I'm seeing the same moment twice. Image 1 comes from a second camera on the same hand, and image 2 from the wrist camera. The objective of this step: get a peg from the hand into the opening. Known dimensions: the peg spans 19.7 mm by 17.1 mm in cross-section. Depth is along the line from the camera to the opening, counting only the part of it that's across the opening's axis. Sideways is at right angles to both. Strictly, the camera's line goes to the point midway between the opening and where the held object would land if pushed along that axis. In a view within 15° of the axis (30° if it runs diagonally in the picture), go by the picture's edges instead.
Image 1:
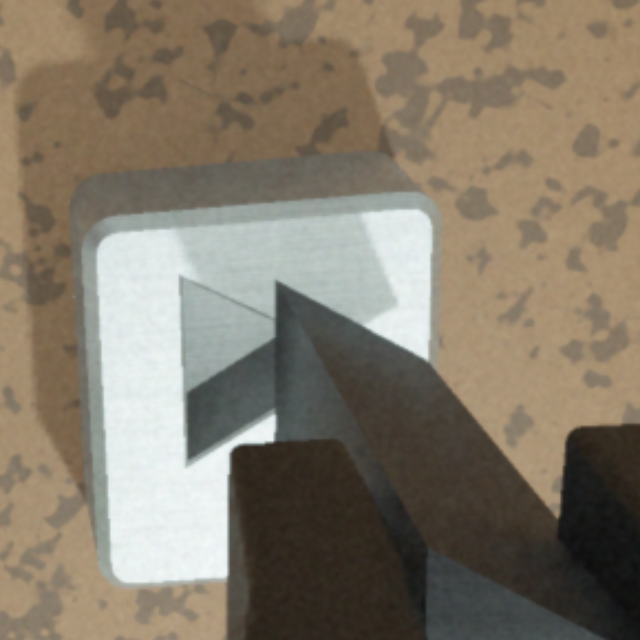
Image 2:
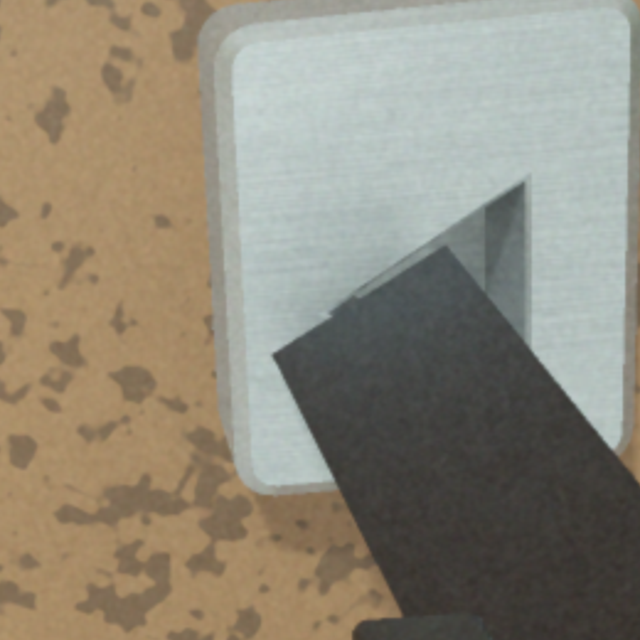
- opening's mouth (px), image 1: x=242, y=369
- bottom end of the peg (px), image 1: x=324, y=361
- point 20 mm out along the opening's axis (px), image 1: x=271, y=432
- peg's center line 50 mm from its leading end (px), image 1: x=397, y=488
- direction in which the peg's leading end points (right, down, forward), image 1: [0.10, -0.28, 0.96]
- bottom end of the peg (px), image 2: x=384, y=344
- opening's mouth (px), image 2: x=460, y=301
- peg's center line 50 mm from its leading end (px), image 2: x=534, y=577
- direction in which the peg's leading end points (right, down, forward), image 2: [-0.06, -0.49, 0.87]
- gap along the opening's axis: 5.5 mm
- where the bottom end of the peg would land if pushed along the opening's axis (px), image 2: x=375, y=330
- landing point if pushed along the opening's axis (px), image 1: x=315, y=345
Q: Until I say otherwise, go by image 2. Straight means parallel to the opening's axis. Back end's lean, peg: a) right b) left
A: a
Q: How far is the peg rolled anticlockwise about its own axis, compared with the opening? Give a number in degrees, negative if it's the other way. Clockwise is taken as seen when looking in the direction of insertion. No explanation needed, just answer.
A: -2
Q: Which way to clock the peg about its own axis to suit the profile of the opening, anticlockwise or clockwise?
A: anticlockwise
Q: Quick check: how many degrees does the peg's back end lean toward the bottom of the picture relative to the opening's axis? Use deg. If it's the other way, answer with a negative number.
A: 7
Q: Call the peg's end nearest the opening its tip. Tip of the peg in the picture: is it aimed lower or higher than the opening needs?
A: higher
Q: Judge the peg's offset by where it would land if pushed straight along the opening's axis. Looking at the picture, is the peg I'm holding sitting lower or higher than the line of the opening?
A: lower
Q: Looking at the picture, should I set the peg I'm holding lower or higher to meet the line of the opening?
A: higher
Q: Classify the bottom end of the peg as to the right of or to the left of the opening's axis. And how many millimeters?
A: left, 8.3 mm
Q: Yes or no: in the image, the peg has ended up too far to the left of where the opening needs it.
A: Yes
